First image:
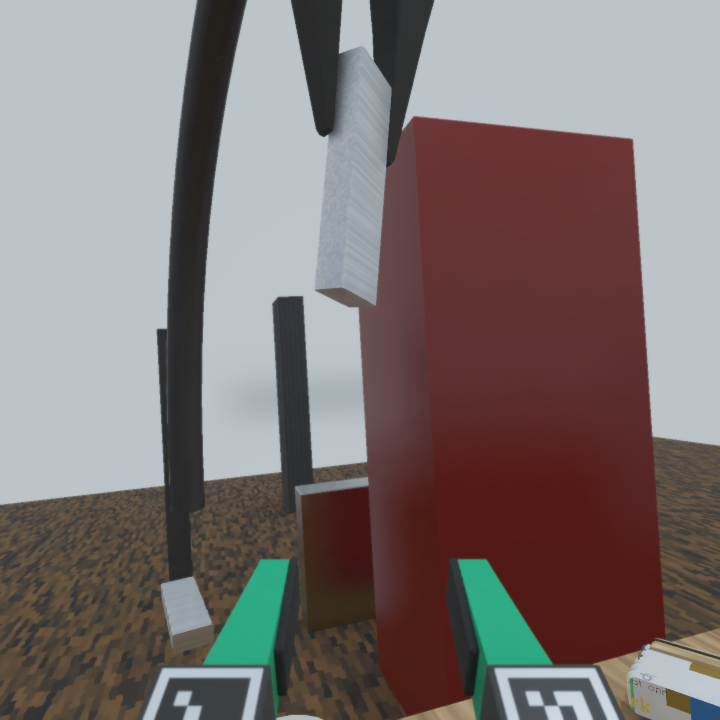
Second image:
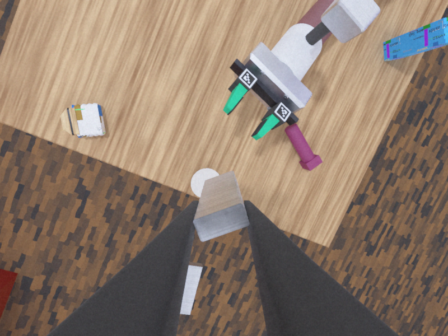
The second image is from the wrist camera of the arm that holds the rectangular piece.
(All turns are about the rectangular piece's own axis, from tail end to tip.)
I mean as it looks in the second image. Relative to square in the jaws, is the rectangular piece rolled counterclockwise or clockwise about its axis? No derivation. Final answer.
Counterclockwise
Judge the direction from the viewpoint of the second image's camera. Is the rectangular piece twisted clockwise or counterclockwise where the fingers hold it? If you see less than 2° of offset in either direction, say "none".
Counterclockwise
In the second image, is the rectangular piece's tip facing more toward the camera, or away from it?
Away
